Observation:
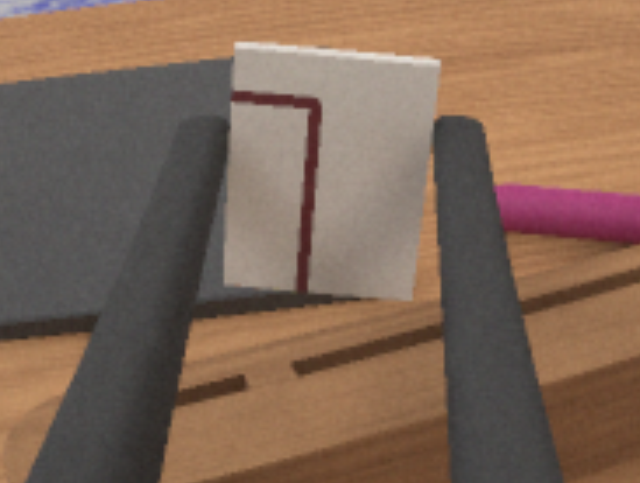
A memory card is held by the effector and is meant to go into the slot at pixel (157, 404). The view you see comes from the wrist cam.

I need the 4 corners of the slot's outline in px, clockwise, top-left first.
(62, 418), (243, 374), (251, 388), (67, 434)
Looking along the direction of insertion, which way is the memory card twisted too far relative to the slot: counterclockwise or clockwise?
clockwise
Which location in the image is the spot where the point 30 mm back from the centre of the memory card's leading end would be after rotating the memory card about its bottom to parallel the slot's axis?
(300, 72)
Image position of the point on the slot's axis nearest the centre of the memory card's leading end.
(139, 307)
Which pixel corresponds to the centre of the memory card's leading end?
(317, 290)
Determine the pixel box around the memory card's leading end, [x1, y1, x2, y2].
[222, 277, 411, 302]
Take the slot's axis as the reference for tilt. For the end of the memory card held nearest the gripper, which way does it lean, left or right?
right
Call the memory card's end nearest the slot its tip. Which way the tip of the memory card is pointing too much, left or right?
It points too much to the left.
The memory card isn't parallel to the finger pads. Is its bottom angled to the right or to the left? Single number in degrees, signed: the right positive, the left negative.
-5.6
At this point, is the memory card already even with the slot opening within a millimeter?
no
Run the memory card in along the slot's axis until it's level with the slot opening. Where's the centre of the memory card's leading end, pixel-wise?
(326, 387)
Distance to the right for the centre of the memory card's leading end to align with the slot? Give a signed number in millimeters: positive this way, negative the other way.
-22.8
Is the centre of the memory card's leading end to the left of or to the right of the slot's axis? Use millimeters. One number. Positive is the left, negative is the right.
-22.8
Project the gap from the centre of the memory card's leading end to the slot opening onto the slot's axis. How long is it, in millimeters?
15.7 mm
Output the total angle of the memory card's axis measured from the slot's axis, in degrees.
8.6°
